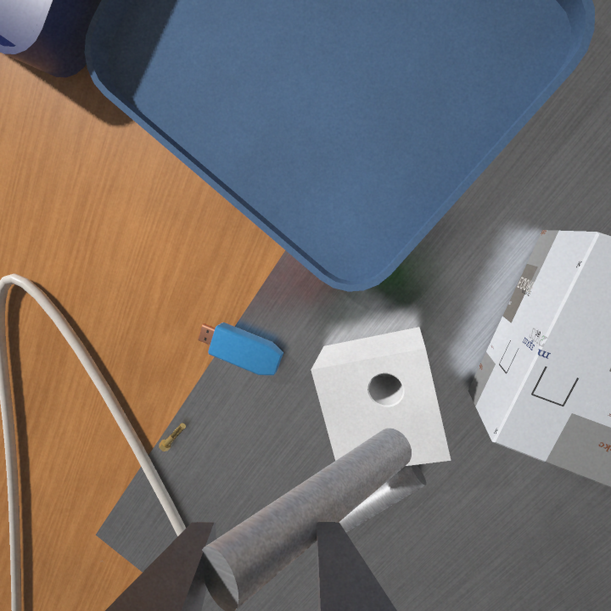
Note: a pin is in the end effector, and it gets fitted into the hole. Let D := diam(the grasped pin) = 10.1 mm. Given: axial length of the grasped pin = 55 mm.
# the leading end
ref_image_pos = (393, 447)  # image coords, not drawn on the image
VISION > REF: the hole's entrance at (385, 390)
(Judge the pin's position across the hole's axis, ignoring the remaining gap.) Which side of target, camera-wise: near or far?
Far.
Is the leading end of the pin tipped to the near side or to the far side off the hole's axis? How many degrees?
3° to the far side
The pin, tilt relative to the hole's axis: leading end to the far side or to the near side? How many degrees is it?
3° to the far side
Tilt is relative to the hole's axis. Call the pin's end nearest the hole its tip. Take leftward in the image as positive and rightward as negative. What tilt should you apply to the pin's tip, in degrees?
30°
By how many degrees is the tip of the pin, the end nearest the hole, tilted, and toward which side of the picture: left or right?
30° to the right
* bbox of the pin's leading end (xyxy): [377, 428, 411, 466]
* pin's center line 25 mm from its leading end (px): (334, 491)
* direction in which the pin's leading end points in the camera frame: [0.66, -0.12, 0.74]
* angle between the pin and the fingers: 42°
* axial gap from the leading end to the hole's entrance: 35 mm
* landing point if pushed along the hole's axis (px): (392, 393)
